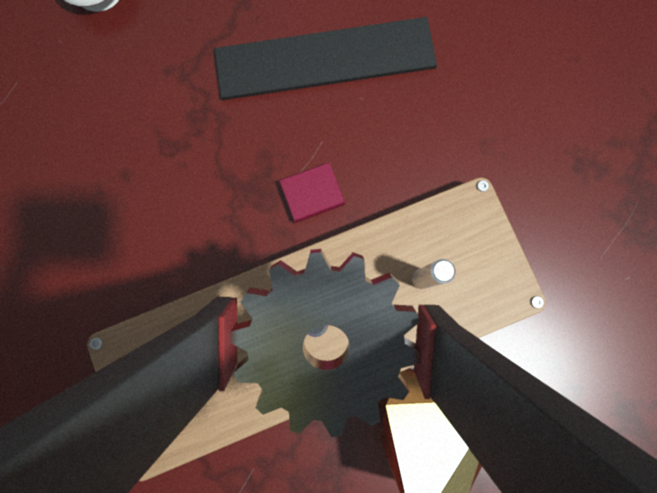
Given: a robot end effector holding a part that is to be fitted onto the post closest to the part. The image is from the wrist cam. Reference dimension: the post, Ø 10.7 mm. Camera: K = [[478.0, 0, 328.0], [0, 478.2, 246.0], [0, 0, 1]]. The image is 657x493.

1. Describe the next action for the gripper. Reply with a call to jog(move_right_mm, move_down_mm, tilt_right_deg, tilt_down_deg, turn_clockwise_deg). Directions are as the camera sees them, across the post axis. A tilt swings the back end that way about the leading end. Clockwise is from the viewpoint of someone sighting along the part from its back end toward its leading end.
jog(-4.7, -3.2, 0, -17, 0)
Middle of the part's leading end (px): [326, 339]
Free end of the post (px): [315, 324]
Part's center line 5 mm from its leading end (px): [326, 345]
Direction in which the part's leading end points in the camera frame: [0.00, -0.16, 0.99]
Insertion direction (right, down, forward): [0.00, 0.14, 0.99]
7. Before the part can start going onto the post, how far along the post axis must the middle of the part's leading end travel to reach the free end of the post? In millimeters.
Can't tell exactly when looking along the axis: about 46 to 67 mm. A look from the side would settle it.
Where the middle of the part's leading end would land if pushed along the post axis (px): [326, 332]
